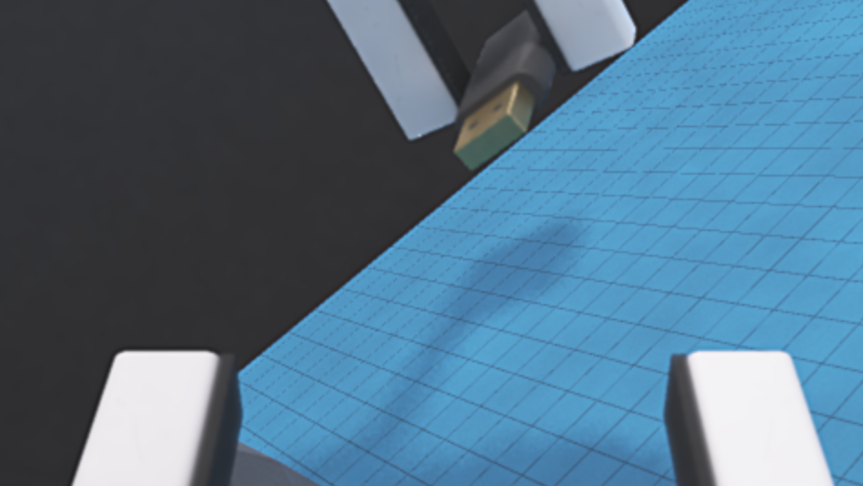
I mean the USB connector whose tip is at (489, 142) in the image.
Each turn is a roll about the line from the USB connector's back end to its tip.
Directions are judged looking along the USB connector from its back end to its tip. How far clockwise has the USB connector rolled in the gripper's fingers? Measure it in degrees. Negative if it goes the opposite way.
13
